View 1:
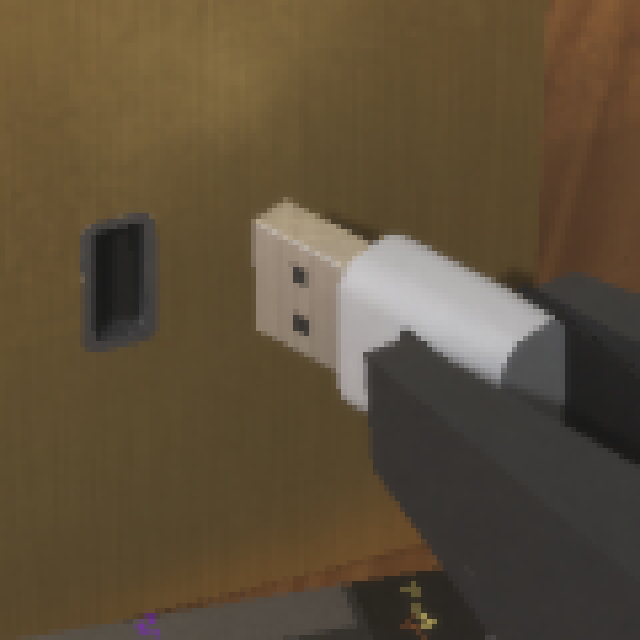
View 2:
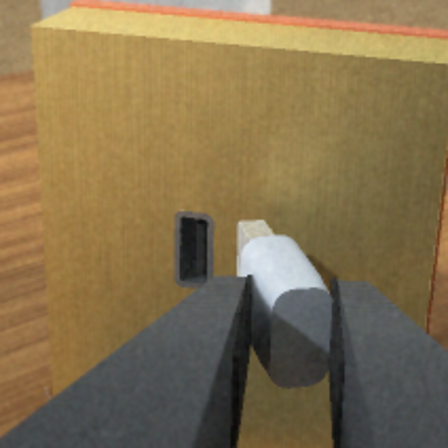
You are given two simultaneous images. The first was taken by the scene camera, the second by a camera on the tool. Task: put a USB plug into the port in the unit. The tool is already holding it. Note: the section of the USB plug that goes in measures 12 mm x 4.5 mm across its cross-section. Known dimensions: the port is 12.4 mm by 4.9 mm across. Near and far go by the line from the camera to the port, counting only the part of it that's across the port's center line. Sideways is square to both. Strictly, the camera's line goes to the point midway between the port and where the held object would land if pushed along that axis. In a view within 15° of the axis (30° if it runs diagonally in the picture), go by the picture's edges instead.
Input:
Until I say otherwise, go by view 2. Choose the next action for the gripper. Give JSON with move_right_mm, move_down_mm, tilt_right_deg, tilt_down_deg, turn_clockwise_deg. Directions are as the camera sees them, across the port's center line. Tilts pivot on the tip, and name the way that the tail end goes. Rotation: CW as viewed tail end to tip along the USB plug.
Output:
{"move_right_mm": -11.9, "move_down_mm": 3.6, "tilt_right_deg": -26, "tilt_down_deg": 1, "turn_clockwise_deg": 0}
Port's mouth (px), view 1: (119, 282)
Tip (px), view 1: (270, 264)
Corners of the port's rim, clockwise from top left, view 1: (91, 233), (143, 221), (145, 331), (94, 343)
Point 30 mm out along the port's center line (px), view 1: (238, 482)
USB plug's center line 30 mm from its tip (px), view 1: (525, 398)
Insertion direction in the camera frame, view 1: [-0.38, -0.64, 0.66]
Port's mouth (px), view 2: (193, 250)
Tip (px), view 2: (250, 254)
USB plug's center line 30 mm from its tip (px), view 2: (299, 336)
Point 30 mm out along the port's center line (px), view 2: (137, 331)
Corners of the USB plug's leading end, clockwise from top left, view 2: (237, 220), (264, 219), (262, 286), (235, 288)
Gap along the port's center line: 7.3 mm
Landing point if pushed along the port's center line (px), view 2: (259, 237)
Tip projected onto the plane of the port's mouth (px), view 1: (240, 217)
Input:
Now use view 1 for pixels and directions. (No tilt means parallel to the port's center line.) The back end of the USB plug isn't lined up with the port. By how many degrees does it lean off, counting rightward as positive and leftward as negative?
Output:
+25°
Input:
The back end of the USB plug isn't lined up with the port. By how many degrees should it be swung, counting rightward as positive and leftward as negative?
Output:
-25°
